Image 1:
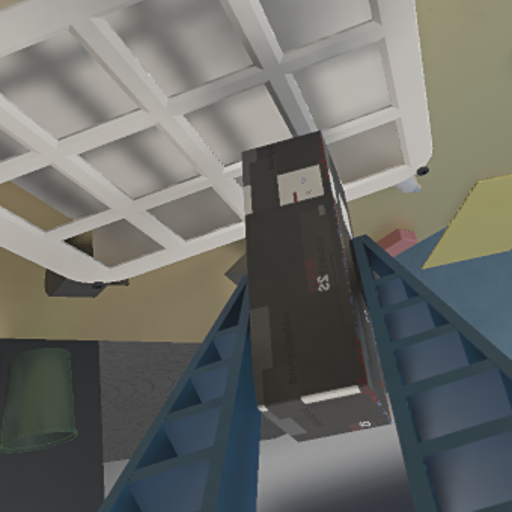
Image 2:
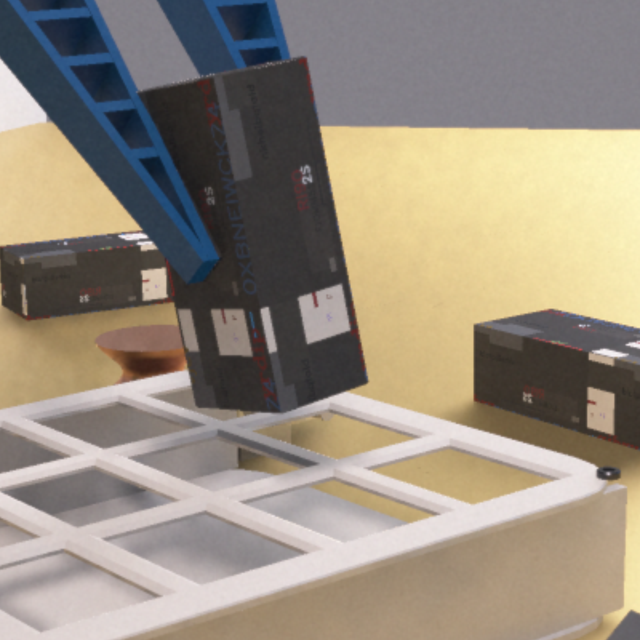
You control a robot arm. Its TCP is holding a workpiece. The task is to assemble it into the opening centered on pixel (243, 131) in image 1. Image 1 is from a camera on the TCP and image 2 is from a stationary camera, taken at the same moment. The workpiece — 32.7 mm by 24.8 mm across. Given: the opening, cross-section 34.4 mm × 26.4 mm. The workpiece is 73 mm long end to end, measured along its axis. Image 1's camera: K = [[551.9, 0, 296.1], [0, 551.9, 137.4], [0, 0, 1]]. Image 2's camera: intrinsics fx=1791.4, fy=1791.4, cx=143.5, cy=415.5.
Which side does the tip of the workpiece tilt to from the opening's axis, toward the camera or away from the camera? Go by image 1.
Away
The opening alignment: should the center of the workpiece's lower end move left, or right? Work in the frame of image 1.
Left
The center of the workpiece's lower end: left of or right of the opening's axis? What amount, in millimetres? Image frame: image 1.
13.0 mm right
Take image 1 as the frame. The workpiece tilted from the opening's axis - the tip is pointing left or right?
Right
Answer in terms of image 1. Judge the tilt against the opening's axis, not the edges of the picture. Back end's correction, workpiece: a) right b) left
a
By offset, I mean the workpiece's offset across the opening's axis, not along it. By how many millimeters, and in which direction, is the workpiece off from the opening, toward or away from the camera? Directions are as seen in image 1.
8.1 mm away from the camera
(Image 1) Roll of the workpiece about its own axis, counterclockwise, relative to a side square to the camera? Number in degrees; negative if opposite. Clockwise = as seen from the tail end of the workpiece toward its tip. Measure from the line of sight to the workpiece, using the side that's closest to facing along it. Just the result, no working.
11
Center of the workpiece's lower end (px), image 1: (295, 172)
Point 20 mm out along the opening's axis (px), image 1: (255, 184)
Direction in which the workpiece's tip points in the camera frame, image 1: [-0.11, -0.73, 0.67]
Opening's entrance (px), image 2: (215, 458)
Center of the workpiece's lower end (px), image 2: (280, 396)
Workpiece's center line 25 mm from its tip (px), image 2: (259, 287)
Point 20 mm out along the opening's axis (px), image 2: (212, 373)
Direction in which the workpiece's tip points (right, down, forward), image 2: [0.21, 0.96, 0.19]
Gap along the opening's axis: 14.7 mm
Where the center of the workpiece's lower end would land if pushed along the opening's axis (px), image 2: (282, 458)
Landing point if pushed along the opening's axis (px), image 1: (285, 135)
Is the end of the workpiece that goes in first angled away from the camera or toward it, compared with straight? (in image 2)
toward
